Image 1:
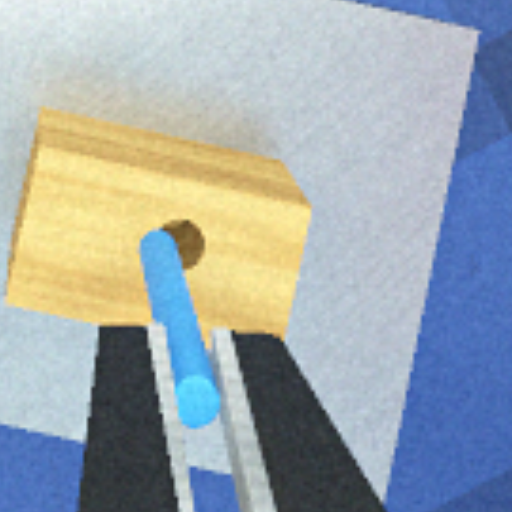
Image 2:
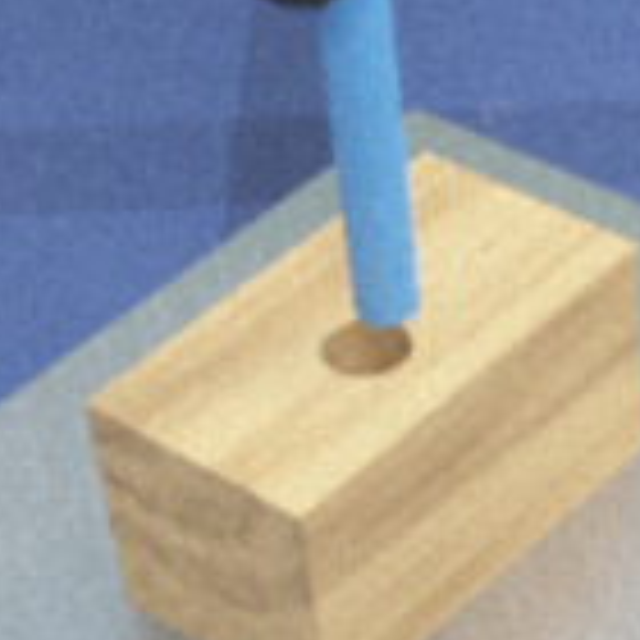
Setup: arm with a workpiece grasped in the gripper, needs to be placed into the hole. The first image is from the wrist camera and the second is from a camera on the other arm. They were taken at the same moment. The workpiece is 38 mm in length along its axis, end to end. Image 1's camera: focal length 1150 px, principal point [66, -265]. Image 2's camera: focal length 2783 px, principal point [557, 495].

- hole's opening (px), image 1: [179, 245]
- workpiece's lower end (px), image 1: [157, 248]
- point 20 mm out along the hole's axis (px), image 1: [200, 314]
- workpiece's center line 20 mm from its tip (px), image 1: [174, 319]
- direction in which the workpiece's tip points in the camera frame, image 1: [-0.02, 0.05, 1.00]
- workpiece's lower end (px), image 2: [387, 307]
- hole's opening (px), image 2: [366, 348]
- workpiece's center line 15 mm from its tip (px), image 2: [366, 130]
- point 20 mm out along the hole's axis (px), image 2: [336, 108]
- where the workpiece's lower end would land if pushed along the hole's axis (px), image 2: [389, 323]
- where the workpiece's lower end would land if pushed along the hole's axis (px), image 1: [156, 243]

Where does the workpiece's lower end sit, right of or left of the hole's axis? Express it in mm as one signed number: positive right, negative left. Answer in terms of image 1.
-2.9

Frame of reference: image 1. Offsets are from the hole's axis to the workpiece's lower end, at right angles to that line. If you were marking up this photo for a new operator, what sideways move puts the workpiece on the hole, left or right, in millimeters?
Right, 2.9 mm

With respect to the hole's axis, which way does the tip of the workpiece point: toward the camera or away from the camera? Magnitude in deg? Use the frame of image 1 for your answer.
0.0 degrees

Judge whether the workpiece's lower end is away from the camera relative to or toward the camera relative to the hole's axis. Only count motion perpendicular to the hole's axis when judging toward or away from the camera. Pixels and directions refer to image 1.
toward

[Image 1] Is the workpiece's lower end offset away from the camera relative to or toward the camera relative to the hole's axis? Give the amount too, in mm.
1.0 mm toward

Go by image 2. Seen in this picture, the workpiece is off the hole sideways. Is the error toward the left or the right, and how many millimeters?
Toward the right, 1.8 mm
